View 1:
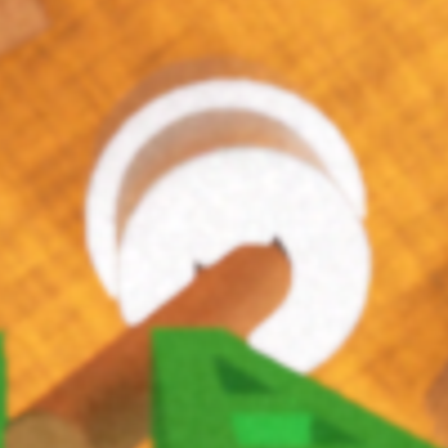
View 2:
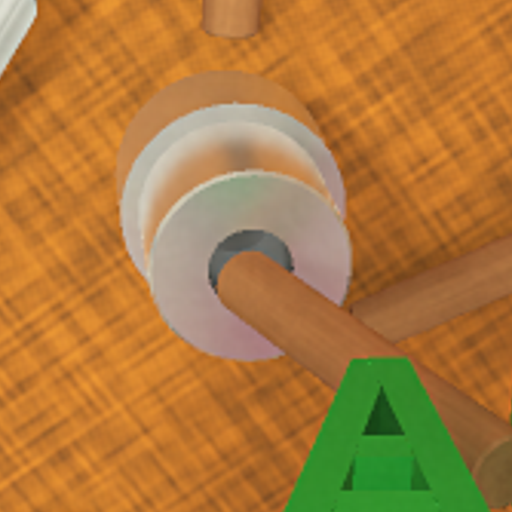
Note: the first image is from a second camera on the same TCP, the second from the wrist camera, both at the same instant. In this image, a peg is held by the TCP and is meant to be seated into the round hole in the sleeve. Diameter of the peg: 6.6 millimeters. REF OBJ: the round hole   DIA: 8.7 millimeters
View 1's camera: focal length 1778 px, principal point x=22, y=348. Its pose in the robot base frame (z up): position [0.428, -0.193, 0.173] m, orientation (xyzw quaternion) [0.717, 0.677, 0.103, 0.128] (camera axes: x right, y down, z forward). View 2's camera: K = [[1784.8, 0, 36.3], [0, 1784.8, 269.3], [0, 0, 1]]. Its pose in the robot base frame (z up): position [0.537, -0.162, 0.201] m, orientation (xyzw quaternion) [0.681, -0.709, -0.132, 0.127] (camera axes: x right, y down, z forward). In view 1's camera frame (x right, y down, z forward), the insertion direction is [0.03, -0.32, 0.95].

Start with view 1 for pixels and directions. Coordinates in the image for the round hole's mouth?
x=242, y=272
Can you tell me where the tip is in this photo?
x=256, y=277
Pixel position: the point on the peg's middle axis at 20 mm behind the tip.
x=174, y=349
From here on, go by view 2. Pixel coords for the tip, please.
x=244, y=280
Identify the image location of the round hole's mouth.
x=250, y=269
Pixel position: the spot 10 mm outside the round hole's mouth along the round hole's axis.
x=262, y=306
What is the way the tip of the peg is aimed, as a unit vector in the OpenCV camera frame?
[-0.38, -0.35, 0.86]
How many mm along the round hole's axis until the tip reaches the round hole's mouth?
2.4 mm
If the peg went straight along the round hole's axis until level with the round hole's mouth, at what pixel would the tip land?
x=241, y=271
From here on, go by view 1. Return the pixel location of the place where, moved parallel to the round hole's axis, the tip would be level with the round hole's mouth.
x=253, y=269
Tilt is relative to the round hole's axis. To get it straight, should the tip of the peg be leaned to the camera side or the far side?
Lean it 8.4° to the camera side.
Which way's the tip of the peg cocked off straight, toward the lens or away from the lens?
Away
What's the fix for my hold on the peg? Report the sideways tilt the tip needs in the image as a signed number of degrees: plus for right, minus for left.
-20.9°
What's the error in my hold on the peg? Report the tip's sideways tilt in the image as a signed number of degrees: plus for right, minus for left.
20.9°
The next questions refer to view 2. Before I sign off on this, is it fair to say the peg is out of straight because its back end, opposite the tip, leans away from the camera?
Yes
